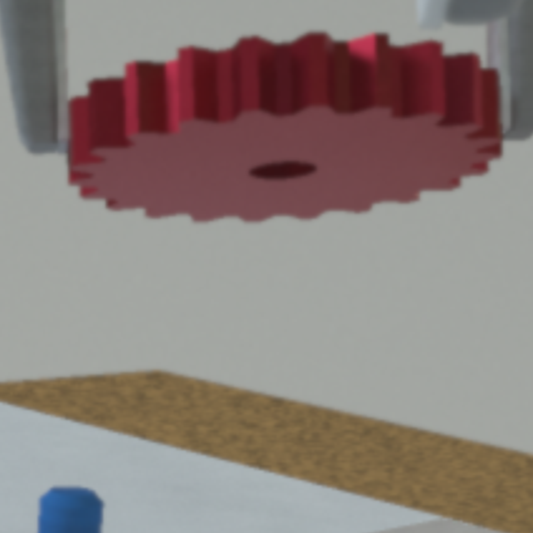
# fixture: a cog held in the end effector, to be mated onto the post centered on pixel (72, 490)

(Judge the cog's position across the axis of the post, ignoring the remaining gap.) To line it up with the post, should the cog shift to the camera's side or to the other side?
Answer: the camera's side

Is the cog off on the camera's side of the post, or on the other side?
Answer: the other side

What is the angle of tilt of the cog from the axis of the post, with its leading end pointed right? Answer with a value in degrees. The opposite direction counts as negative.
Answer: 7

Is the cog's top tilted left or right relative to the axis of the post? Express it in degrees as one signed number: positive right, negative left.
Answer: -7
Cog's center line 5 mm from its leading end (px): x=281, y=129
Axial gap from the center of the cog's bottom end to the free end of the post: 36.4 mm
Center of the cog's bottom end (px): x=282, y=170
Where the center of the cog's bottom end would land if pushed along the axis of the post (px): x=253, y=463

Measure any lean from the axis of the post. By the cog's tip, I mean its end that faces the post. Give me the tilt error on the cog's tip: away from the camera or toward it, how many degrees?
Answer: Toward the camera, 18°

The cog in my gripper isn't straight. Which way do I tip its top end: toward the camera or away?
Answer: Toward the camera.

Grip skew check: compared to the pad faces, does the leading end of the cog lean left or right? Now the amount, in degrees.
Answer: 0 deg
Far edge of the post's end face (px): x=73, y=486
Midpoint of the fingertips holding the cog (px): x=281, y=142
